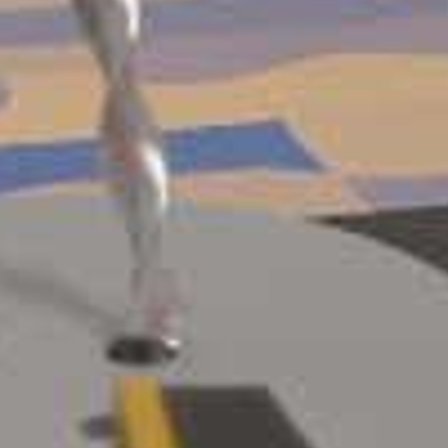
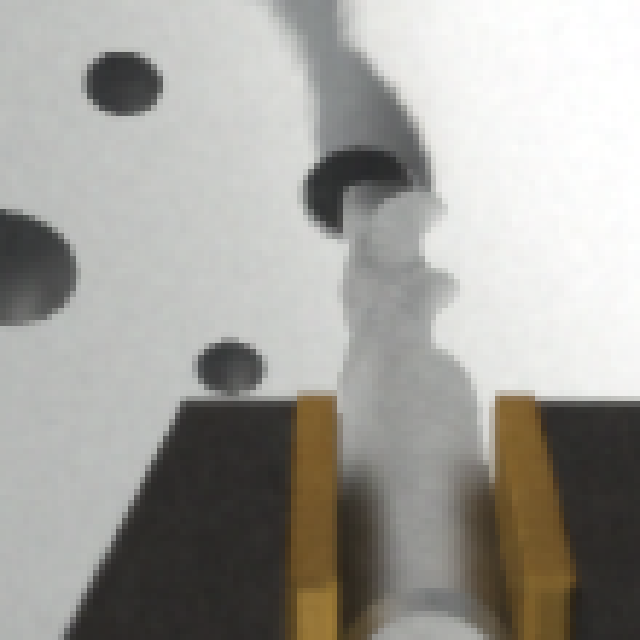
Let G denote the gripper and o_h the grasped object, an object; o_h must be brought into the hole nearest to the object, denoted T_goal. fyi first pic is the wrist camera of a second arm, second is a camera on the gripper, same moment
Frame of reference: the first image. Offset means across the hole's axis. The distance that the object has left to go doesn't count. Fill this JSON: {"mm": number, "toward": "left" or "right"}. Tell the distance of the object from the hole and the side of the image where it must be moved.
{"mm": 2.5, "toward": "left"}

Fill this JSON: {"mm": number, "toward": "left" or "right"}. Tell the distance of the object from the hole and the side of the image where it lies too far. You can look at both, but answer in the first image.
{"mm": 2.5, "toward": "right"}

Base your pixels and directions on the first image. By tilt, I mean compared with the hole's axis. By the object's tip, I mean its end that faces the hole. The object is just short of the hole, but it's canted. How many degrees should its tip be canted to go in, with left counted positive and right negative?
+7.6°

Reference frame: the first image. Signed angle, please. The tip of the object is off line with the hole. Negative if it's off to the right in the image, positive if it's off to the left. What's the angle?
-7.6°

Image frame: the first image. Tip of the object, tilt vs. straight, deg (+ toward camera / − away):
20.5°

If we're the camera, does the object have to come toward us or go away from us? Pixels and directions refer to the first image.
toward us

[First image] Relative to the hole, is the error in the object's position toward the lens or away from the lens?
Away from the lens
